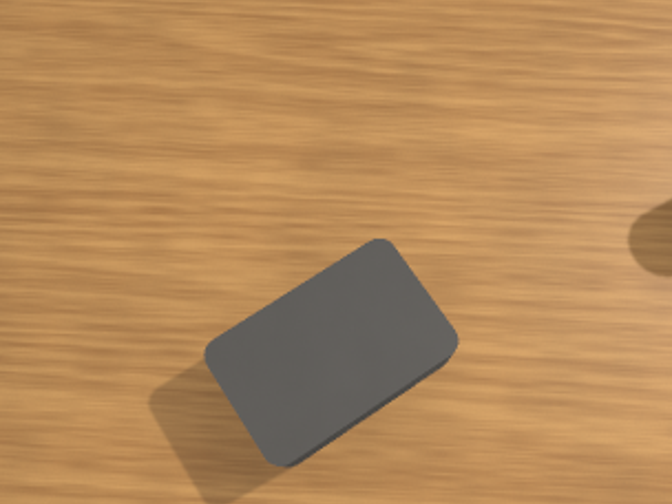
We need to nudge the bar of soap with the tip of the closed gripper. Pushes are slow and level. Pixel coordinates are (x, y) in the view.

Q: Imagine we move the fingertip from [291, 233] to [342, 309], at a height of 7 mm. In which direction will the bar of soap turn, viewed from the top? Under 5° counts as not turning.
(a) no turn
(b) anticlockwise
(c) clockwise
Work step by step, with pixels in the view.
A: In the view, it goes mostly down.
The center of mass is at [333, 353].
The push's line passes right of the center of mass.
Pushing down, right of the center of mass, turns it clockwise.
Answer: c
